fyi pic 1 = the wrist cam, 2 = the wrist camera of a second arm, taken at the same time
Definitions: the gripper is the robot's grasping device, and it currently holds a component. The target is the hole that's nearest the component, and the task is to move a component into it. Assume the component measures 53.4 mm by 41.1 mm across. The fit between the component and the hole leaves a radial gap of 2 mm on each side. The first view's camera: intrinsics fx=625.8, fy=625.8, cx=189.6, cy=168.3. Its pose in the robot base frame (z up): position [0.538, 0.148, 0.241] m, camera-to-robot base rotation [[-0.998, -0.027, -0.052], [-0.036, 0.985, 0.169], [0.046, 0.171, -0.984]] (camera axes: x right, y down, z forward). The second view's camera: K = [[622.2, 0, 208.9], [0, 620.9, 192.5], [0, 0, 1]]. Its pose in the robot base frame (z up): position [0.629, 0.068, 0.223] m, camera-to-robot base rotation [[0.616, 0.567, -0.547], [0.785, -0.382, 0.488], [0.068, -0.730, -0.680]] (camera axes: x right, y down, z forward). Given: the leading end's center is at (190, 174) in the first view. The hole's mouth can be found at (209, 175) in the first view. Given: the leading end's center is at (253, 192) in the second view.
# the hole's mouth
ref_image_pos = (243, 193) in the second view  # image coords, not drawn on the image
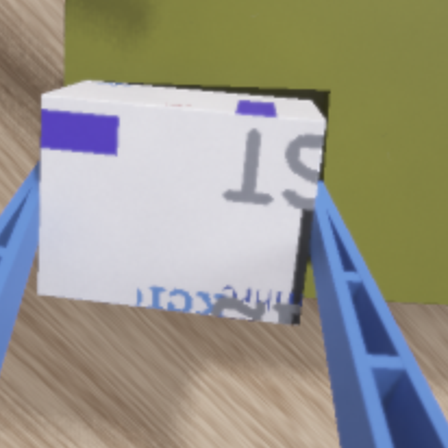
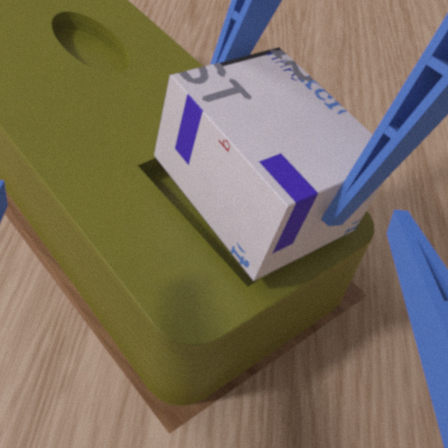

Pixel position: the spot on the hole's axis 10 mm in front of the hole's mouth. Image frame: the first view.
(208, 183)
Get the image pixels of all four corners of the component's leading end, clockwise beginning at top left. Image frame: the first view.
(87, 80), (311, 100), (291, 265), (80, 242)
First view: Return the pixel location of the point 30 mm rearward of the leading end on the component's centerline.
(174, 209)
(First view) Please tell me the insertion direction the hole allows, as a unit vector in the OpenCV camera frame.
[0.04, -0.17, 0.98]
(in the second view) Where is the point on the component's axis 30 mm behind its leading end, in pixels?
(280, 123)
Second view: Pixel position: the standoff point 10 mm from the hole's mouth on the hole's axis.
(249, 172)
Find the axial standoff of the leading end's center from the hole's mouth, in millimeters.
5.3 mm
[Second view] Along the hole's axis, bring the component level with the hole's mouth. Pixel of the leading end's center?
(250, 203)
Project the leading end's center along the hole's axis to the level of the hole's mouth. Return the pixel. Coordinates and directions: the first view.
(191, 170)
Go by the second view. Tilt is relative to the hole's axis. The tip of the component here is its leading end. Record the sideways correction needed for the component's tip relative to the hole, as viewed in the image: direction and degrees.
Right, 4.7°
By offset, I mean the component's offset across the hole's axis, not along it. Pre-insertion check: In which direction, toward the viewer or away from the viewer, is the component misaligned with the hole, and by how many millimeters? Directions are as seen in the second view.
Toward the viewer, 3.7 mm
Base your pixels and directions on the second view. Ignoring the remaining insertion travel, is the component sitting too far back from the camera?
No.
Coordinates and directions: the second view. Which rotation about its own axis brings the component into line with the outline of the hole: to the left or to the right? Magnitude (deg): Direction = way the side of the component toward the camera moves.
right, 2.7°
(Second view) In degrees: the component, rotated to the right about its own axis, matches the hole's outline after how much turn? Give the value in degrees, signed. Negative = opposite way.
2.7
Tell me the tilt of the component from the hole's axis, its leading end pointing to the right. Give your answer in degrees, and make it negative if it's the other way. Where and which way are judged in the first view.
3.7
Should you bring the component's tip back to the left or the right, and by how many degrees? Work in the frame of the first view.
The left, 3.7°
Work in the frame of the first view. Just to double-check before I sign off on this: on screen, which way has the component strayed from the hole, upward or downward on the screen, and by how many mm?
Upward, 1.2 mm
